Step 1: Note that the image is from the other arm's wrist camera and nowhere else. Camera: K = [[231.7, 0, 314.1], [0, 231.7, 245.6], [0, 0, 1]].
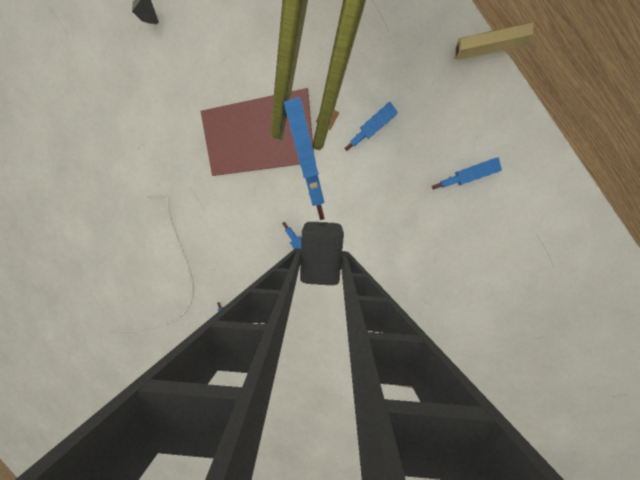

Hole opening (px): (322, 224)
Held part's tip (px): (322, 219)
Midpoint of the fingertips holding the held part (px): (296, 144)
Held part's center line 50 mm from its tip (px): (294, 108)
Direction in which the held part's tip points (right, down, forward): [0.25, 0.92, 0.32]
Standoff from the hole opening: 2 mm
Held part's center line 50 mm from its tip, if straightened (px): (329, 104)
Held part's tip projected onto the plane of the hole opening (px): (322, 223)
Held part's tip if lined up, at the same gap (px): (322, 220)

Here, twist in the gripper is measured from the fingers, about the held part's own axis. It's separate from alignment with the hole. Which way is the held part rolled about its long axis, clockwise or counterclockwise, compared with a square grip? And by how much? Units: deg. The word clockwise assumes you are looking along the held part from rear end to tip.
Can't tell exactly from this view: somewhere between 16° clockwise and 42° counterclockwise. A closer look or another angle would help.

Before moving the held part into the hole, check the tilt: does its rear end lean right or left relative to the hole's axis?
Left

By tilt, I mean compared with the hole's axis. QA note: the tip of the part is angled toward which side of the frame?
Right

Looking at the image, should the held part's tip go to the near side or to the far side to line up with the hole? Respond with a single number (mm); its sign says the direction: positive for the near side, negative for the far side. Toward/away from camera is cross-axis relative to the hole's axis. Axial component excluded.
+2

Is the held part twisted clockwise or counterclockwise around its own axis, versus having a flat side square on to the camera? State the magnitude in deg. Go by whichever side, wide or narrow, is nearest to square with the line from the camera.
Hard to tell from this view: probably between 29° clockwise and 29° counterclockwise. I'd look again from closer, or from another side.

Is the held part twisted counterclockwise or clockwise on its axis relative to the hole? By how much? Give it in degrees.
Hard to tell from this view: probably between 5° clockwise and 53° counterclockwise. I'd look again from closer, or from another side.
